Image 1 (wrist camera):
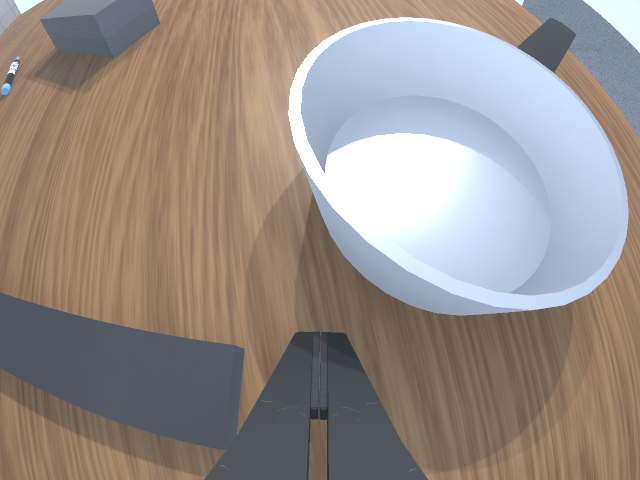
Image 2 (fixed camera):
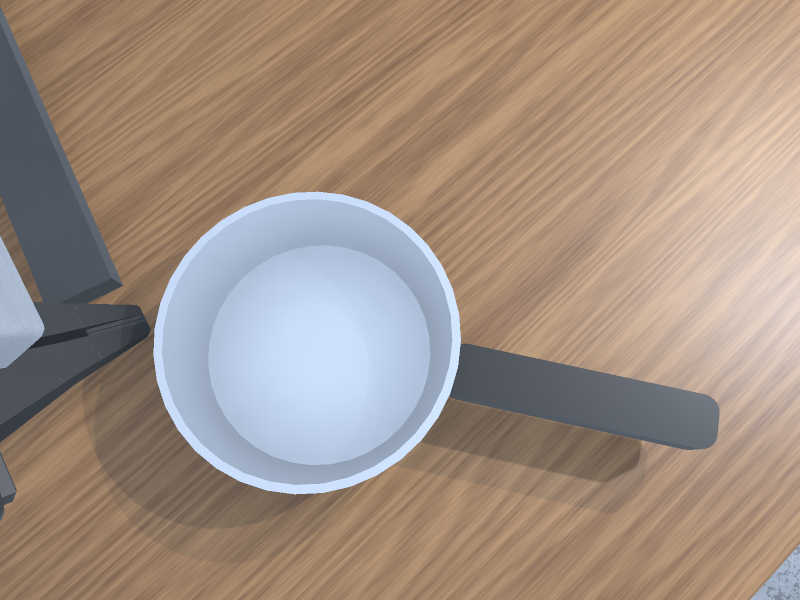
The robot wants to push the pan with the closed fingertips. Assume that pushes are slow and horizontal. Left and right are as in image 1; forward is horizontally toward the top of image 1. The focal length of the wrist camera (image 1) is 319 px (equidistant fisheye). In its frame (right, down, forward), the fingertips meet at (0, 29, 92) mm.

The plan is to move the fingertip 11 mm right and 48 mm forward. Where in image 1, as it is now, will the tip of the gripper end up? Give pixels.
(350, 197)

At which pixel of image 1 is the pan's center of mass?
(469, 150)

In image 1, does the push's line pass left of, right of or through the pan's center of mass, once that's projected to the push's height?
Left of it

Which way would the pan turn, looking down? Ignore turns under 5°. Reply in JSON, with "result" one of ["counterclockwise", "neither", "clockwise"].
{"result": "clockwise"}
